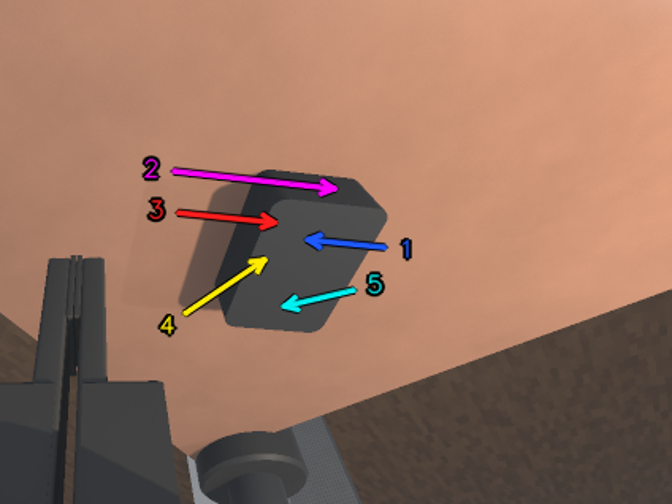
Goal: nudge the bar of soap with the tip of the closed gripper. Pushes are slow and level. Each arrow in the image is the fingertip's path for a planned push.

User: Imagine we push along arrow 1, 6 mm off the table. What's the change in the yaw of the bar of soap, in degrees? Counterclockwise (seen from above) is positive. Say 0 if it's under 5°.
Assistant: 8
